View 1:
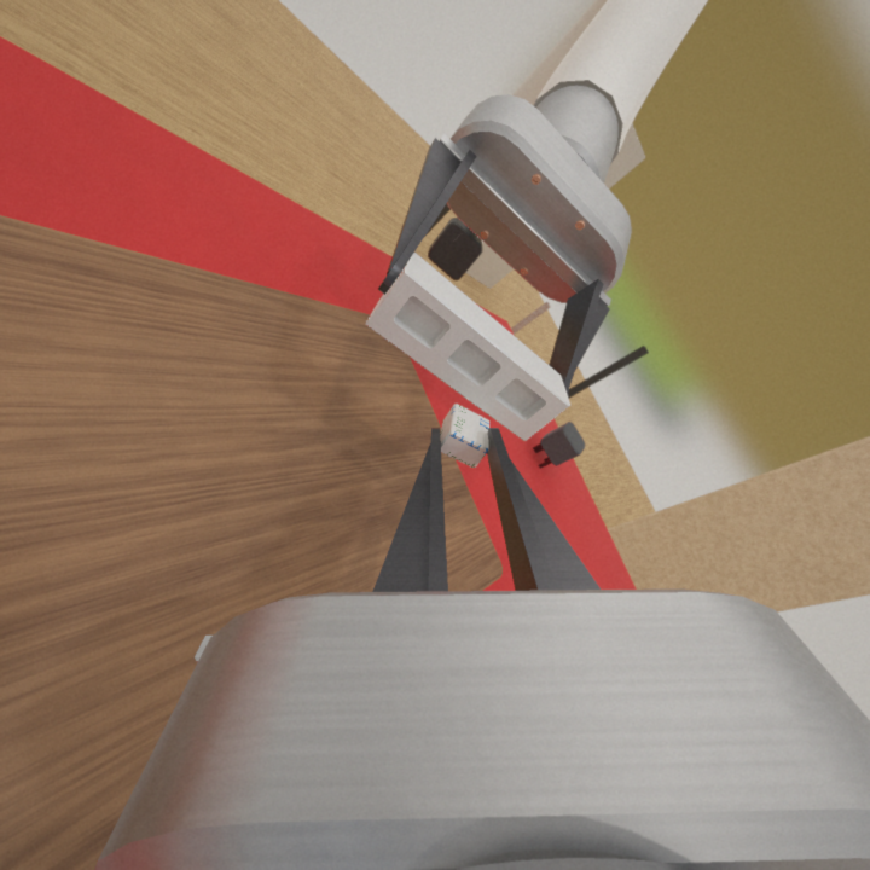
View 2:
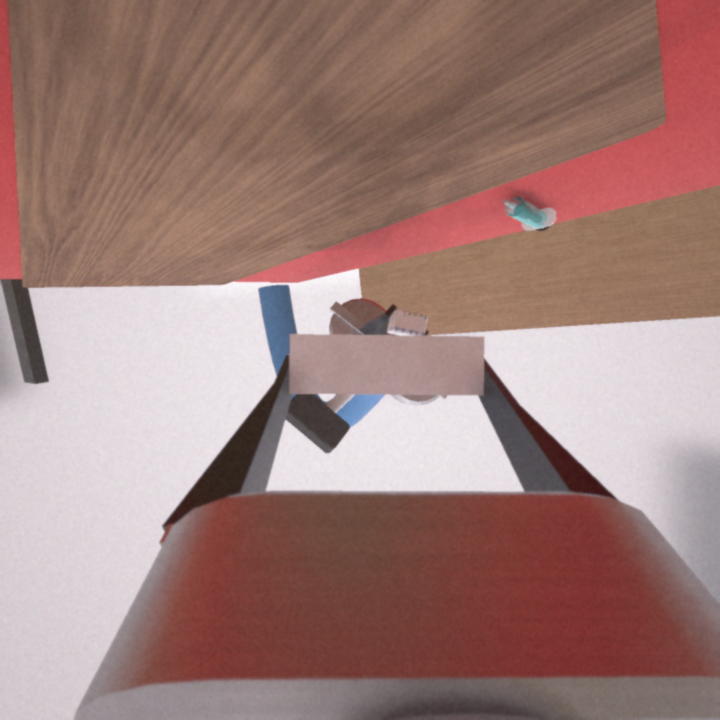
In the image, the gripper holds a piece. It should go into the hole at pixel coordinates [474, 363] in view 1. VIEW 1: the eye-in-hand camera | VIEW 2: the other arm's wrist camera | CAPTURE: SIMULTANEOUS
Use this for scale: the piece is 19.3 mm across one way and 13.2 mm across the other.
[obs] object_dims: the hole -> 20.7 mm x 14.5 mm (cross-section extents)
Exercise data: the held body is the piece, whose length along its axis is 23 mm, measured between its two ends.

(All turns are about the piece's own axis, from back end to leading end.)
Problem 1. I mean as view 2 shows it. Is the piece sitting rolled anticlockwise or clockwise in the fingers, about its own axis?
anticlockwise
